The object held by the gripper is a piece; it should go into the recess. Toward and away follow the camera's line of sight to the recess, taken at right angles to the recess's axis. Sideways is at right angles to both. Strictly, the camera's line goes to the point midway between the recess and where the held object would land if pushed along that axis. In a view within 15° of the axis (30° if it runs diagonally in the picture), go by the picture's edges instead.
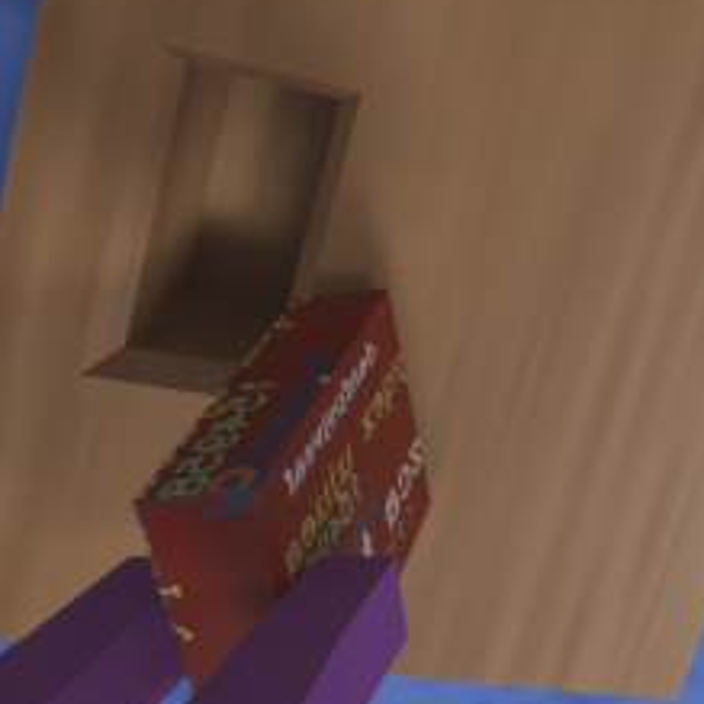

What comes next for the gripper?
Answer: Roll the piece 21° clockwise, as seen from its rear end. Shift the piece 18.7 mm left and 6.7 mm toward the camera. Then push it straight in.
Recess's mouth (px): (219, 234)
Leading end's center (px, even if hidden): (368, 401)
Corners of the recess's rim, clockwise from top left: (173, 70), (331, 107), (260, 384), (109, 359)
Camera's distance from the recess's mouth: 11.2 cm
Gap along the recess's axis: 1.5 mm
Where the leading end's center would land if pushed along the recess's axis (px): (374, 390)
